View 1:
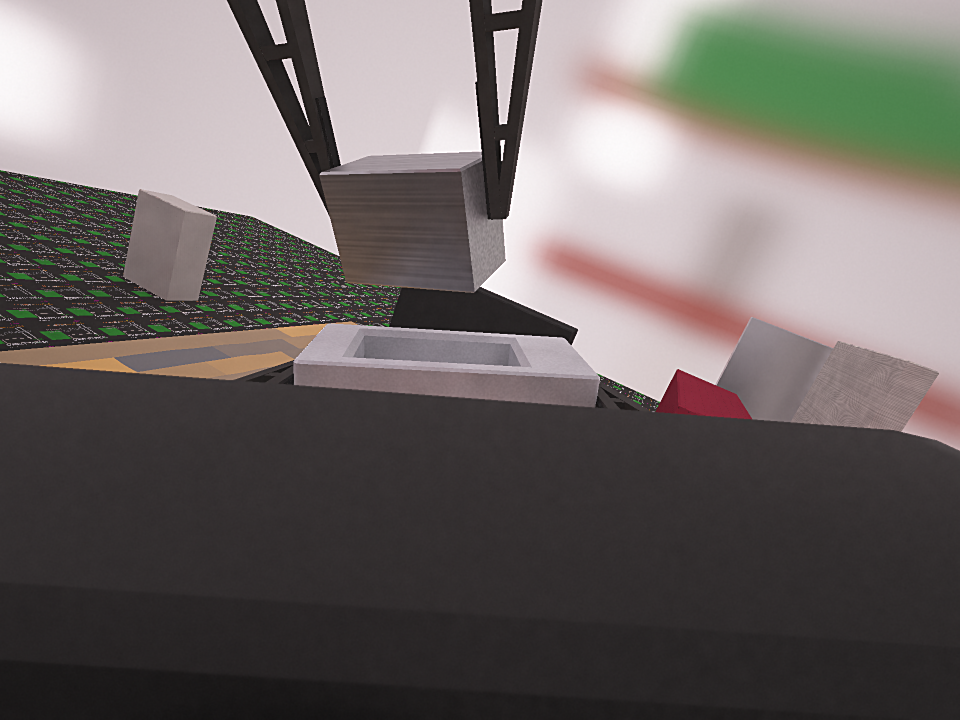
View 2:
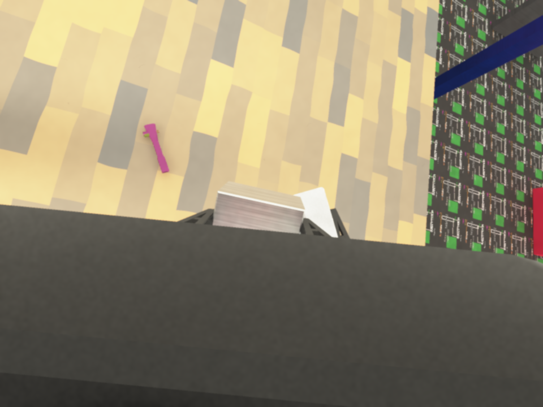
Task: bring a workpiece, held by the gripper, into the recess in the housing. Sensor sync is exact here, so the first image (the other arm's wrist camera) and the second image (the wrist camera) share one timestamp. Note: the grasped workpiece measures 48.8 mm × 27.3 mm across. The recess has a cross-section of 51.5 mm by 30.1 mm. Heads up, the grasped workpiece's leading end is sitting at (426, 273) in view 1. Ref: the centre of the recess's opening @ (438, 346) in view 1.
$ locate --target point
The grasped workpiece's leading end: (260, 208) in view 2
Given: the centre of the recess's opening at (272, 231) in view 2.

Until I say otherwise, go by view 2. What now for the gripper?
Tilt the workpiece's back end 7° to the right and 15° toward the top of the picture, pivoting on its leading end. Turn it 28° anticlockwise, as seen from its back end. Move the workpiece 10.5 mm to the right and 17.2 mm toward the bottom of the picture. Then push it straight in.

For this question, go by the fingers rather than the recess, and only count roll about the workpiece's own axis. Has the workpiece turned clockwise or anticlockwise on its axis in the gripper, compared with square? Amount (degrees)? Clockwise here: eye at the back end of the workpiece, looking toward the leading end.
clockwise, 7°
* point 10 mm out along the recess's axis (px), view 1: (440, 316)
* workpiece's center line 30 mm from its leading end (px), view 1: (412, 184)
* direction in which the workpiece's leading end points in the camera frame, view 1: [0.10, 0.85, 0.51]
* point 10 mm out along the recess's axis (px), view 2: (274, 232)
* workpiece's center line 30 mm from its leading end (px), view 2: (257, 220)
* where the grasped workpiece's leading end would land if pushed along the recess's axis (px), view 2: (258, 208)
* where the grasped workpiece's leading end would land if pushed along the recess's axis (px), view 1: (423, 330)
